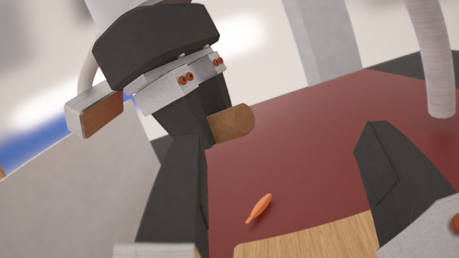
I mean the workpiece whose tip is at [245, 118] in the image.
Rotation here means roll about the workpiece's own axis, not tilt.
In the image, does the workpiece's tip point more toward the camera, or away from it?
Toward
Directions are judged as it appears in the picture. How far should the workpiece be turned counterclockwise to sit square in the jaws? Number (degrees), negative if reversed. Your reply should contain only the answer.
4.9
